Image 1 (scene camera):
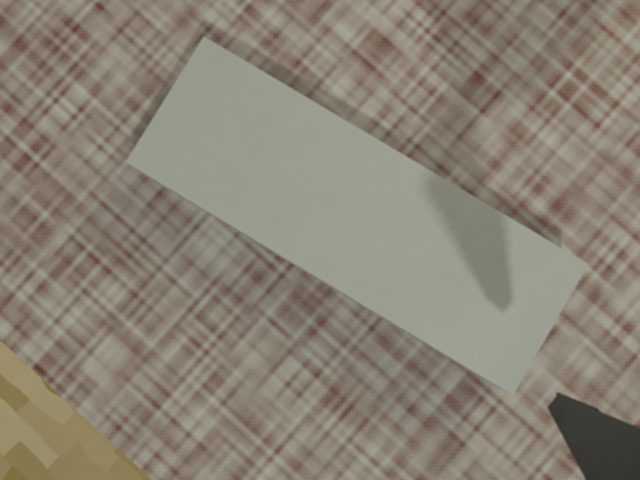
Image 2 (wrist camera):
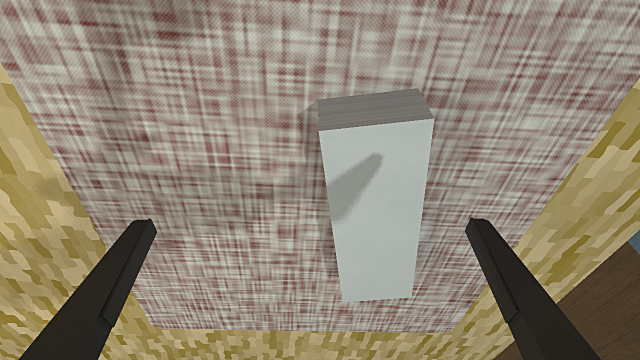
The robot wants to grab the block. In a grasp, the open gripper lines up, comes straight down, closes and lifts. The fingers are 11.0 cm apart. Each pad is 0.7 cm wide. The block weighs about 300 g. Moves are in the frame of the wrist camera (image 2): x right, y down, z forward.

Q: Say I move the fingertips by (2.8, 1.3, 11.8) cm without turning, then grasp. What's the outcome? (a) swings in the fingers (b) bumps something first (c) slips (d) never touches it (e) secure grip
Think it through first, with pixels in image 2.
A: Open fingertips: (277, 220) and (432, 219)
Their height above the table: 2.0 cm
Way in: clear.
The fingers overlap it by 1.4 cm from their tips.
Width at the pads: 5.8 cm
Once gripped, the pads press on it about 5° from head-on.
Weight: about 300 g
Center of mass: (373, 216), 0.1 cm horizontally from the middle of where it's gripped
The pads can hold that.
Answer: e
